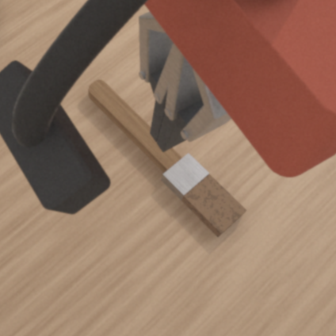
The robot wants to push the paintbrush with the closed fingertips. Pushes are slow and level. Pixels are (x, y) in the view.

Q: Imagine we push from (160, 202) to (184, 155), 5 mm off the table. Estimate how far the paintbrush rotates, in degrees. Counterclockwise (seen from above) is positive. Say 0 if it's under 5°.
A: 20
